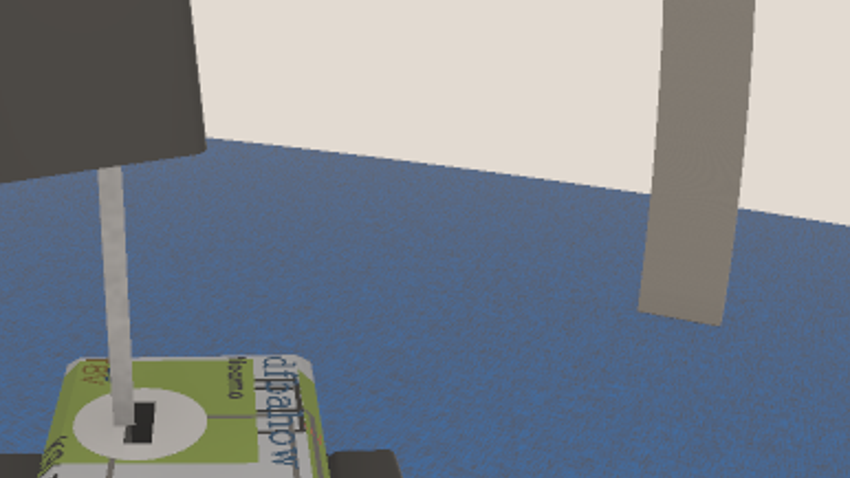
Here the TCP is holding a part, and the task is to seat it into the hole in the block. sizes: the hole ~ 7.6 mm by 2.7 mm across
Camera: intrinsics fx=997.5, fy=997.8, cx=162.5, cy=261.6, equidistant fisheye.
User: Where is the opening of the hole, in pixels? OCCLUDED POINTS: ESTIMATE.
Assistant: (140, 422)
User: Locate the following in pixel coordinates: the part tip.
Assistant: (123, 420)
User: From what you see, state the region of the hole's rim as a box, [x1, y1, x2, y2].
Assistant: [123, 401, 155, 444]
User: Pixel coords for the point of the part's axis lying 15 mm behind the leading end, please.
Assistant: (115, 276)
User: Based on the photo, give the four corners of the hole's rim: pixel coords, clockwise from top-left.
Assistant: (129, 402), (155, 401), (151, 444), (123, 444)
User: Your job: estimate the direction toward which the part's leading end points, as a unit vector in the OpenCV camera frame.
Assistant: [0.04, 0.93, 0.36]
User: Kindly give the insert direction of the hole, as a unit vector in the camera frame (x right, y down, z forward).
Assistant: [0.04, 0.92, 0.39]
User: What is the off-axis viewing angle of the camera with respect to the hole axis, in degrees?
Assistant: 58
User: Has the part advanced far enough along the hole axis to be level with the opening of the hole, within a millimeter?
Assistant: yes
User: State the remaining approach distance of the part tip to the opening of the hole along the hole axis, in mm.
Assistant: 0.2 mm
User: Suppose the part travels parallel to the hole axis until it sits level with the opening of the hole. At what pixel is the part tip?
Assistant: (124, 422)
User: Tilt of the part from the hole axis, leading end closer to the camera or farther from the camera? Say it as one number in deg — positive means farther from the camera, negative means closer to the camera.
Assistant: -2
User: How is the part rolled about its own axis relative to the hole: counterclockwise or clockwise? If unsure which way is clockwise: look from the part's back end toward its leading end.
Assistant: counterclockwise
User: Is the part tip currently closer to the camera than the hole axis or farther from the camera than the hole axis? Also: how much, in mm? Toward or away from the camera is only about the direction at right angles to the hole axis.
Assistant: 0.2 mm farther
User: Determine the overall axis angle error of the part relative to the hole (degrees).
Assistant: 2
